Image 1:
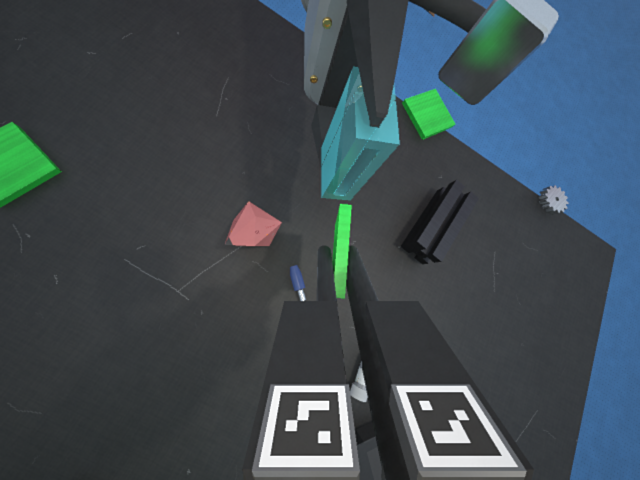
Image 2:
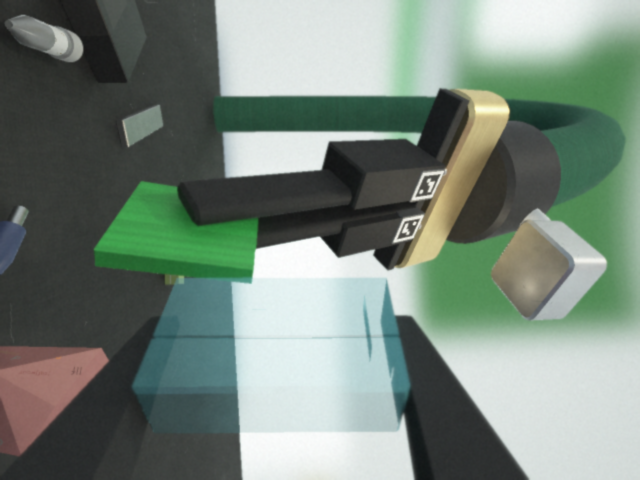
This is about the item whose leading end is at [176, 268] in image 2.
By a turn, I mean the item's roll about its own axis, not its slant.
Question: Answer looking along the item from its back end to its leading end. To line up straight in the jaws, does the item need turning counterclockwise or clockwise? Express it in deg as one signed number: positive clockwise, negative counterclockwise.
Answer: 0
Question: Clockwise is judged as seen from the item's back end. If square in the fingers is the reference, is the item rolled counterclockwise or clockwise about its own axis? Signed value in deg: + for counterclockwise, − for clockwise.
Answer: 0
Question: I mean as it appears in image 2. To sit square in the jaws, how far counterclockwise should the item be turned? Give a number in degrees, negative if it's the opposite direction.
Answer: 0
